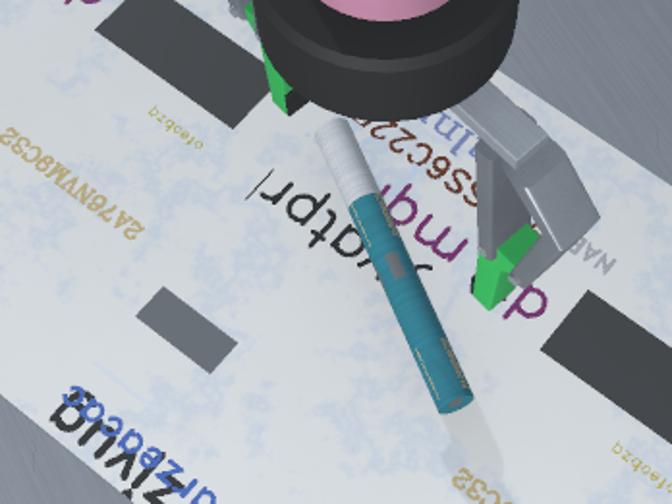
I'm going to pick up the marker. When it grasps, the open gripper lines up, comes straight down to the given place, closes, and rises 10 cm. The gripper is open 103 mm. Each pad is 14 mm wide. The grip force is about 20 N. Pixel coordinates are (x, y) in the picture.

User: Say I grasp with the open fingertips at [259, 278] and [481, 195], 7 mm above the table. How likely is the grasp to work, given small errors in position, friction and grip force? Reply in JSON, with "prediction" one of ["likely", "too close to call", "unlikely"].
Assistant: {"prediction": "likely"}
